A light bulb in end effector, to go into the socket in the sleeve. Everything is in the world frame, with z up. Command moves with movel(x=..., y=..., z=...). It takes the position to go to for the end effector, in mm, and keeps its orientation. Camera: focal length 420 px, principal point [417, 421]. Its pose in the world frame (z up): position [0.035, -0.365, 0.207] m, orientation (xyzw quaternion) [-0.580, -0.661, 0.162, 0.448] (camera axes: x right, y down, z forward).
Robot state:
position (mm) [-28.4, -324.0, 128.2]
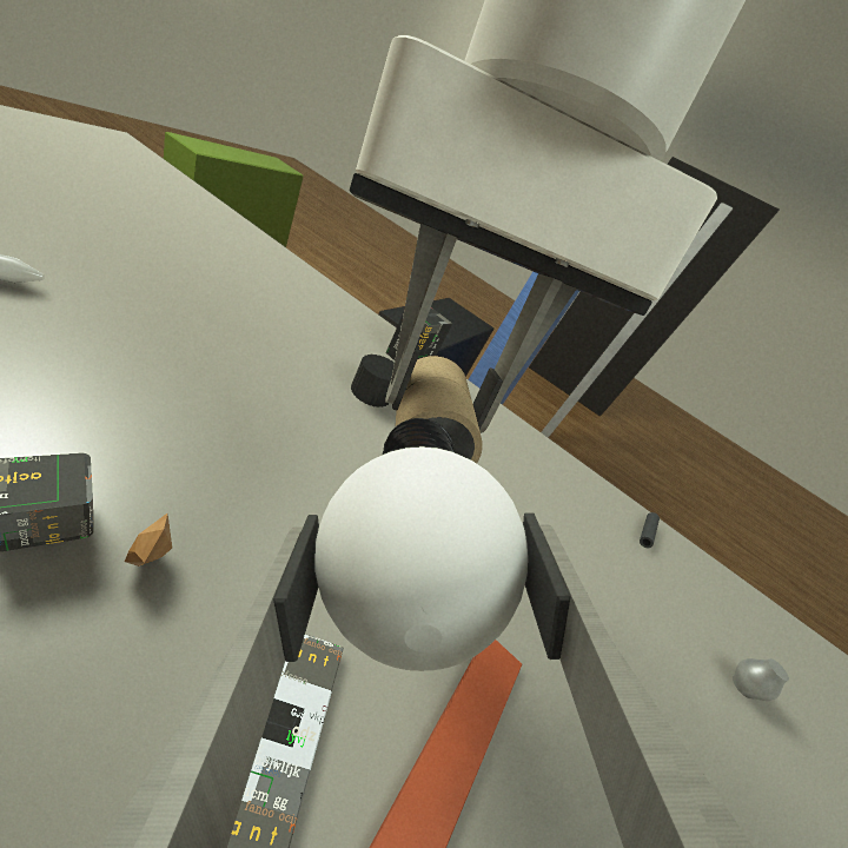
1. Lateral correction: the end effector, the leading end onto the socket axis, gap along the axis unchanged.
movel(x=-27.6, y=-316.4, z=129.0)
